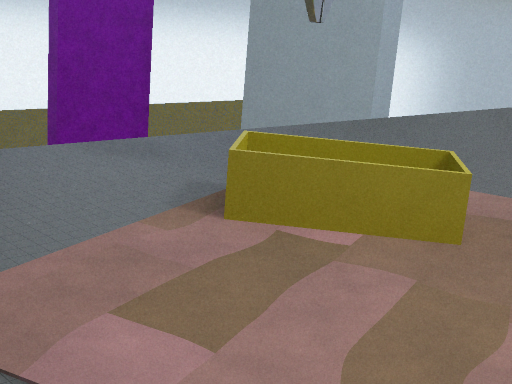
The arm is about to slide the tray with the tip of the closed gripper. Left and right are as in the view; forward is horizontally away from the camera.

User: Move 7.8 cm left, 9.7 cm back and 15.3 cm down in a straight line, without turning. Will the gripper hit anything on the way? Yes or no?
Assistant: Yes
